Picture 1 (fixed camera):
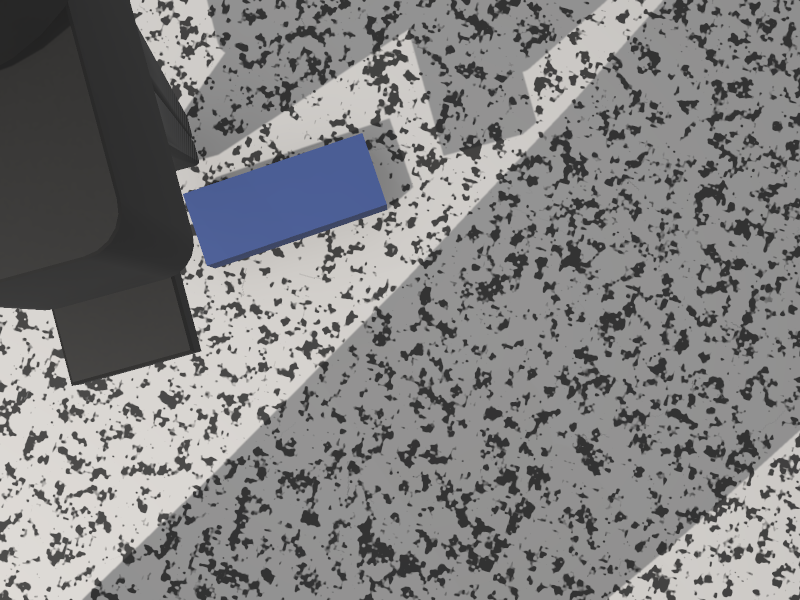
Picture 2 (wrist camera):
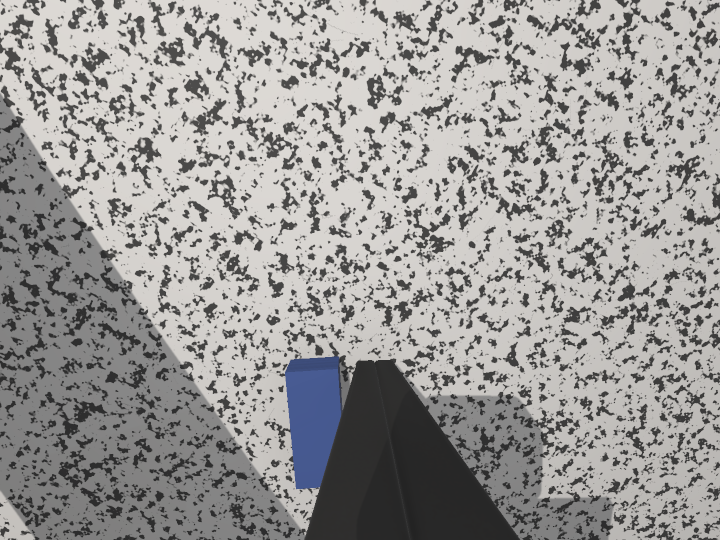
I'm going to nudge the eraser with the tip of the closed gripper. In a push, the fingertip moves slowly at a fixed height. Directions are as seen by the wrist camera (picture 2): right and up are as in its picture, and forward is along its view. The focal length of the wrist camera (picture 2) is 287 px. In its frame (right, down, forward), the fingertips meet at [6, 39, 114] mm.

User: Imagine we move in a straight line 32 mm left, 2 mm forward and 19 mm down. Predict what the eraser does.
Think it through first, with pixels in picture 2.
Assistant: The push goes from [374, 367] to [295, 413].
In picture 2, it goes mostly left.
The center of mass is at [317, 421].
The push's line passes above the center of mass.
Pushing left, above the center of mass, turns it counterclockwise.
Answer: It slides, and turns counterclockwise by about 50° (seen from above).
